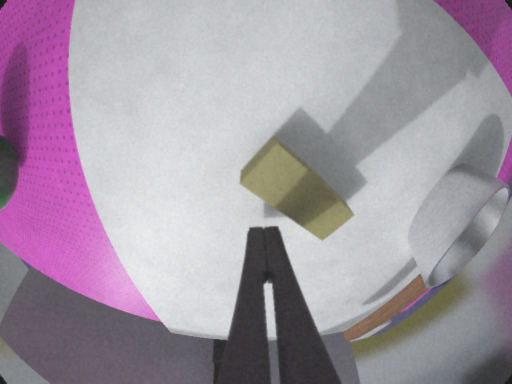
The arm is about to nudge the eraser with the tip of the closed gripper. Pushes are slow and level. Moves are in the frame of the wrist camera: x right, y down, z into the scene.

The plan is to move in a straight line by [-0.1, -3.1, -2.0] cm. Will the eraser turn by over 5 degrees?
Yes
